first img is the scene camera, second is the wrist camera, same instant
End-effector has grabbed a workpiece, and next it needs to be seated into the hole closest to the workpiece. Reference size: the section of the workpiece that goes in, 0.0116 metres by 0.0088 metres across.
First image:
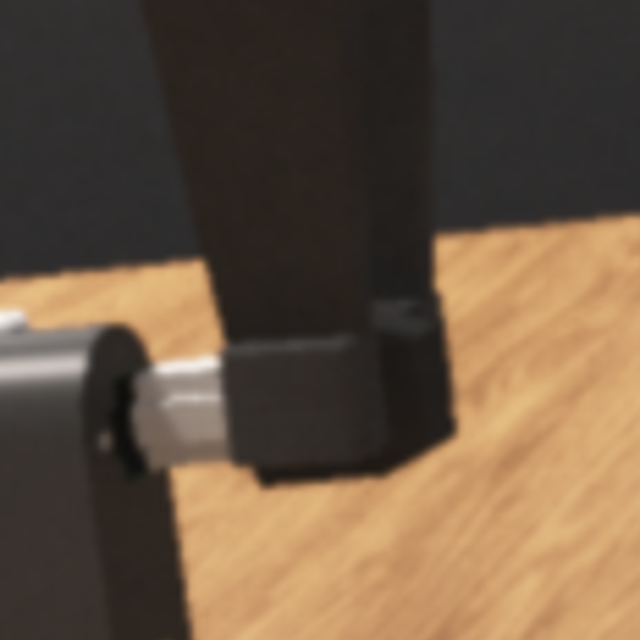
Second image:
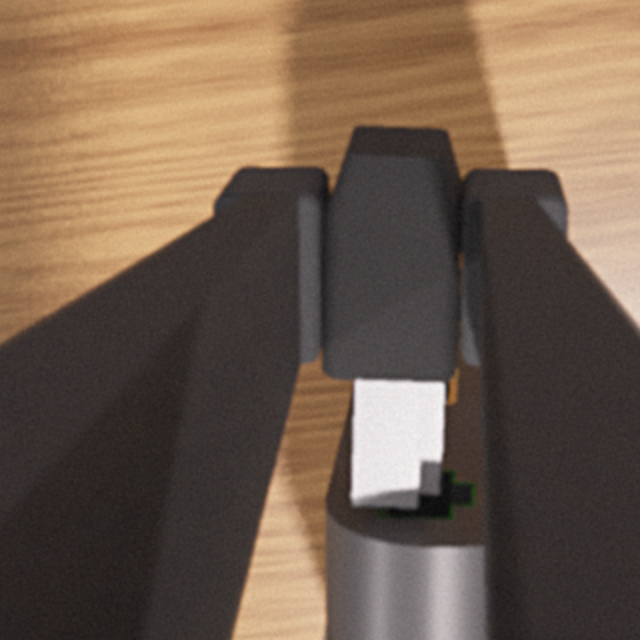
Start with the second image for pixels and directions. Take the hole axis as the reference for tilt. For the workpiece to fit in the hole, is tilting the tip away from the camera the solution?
No
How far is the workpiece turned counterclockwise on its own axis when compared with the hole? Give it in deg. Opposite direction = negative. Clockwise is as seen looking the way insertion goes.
+1
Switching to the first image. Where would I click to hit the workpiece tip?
[151, 417]
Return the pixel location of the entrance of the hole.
[131, 427]
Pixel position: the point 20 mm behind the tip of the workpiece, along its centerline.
[300, 401]
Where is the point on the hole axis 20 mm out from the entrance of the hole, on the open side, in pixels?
[283, 416]
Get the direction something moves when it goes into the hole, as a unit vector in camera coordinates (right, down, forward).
[-0.90, 0.10, 0.43]
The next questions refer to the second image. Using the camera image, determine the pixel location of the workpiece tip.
[387, 483]
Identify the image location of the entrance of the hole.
[418, 493]
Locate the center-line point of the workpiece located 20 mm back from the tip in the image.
[393, 306]
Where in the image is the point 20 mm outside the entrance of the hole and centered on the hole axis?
[420, 315]
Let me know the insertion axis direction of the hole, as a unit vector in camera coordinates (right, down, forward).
[-0.02, 0.98, 0.22]
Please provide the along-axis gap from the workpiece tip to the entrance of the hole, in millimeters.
1.3
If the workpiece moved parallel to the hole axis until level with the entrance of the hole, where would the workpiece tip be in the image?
[387, 494]
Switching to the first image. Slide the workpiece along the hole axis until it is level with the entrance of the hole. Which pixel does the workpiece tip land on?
[141, 418]
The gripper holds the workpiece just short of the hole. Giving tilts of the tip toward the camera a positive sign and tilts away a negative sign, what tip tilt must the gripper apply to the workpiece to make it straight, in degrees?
+2°
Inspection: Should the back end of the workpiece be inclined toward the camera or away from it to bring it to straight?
The back end should be inclined 2° away from the camera.
